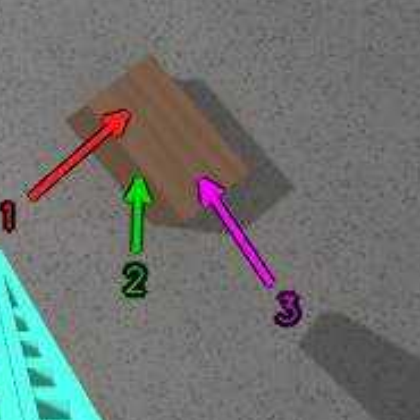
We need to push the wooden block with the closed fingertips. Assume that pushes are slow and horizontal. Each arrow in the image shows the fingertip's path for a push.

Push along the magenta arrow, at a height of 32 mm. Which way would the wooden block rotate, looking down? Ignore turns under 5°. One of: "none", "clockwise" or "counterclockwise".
none
